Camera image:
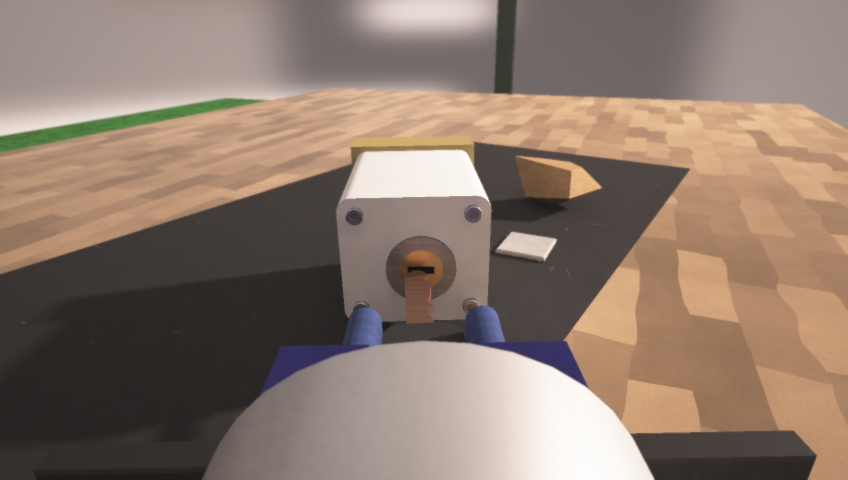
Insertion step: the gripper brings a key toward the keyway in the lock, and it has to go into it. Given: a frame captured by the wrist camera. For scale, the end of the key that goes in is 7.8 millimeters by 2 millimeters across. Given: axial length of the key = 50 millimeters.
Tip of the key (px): (416, 273)
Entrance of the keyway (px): (421, 270)
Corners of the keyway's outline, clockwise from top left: (407, 266), (434, 266), (434, 273), (407, 274)
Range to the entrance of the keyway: 15.5 cm
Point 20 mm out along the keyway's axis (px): (422, 302)
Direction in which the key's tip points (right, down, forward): [-0.05, -0.39, 0.92]
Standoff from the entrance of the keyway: 0.0017 m
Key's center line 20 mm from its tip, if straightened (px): (417, 306)
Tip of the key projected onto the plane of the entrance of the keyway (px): (416, 270)
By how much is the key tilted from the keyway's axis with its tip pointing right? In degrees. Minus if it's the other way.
-2
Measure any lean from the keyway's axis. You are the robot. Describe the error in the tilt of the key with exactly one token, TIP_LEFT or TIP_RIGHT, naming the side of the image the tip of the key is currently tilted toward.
TIP_LEFT
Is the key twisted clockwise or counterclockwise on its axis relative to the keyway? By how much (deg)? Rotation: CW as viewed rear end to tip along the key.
0°
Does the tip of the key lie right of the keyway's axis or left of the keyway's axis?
Left
